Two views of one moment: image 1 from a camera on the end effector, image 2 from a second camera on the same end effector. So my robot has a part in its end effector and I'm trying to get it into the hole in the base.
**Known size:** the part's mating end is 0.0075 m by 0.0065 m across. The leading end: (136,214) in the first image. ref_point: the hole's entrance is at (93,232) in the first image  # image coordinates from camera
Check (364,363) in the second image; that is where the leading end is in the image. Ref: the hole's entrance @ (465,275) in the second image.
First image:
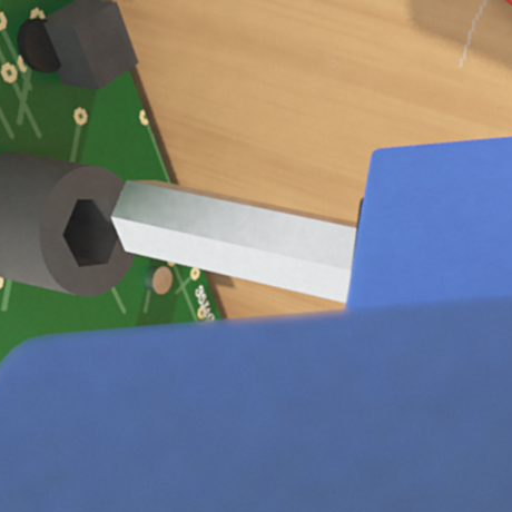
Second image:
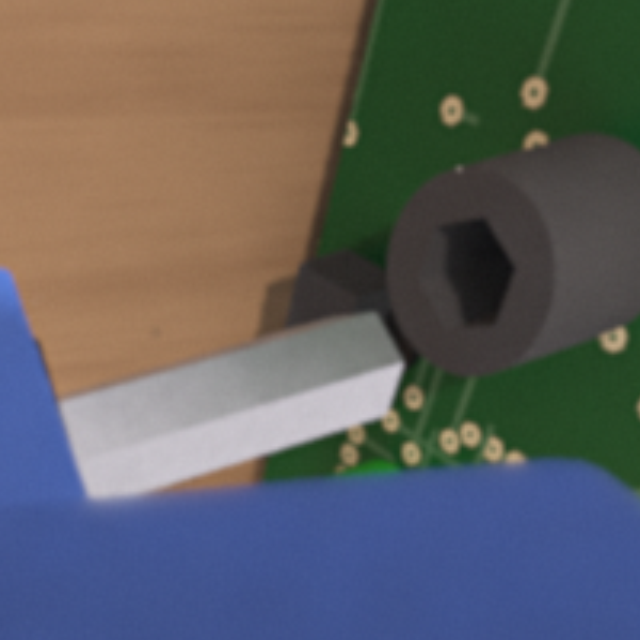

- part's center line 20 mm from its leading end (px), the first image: (322,255)
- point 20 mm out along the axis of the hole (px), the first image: (262,266)
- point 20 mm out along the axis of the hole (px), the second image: (211,355)
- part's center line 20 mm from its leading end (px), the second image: (105,441)
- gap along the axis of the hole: 7.5 mm
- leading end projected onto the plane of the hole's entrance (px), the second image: (453,334)
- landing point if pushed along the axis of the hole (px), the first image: (73,202)
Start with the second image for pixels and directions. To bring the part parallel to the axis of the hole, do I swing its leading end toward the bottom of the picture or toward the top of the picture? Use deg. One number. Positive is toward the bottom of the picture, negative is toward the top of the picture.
-1
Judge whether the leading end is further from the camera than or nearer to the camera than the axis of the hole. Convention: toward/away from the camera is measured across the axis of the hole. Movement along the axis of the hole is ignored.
further
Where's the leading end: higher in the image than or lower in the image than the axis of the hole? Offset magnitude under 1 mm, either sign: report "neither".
lower
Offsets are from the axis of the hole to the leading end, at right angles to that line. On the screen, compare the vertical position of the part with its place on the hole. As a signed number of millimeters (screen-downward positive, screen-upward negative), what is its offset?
+3.4 mm
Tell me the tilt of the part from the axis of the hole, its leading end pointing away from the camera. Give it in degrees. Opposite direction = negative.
1
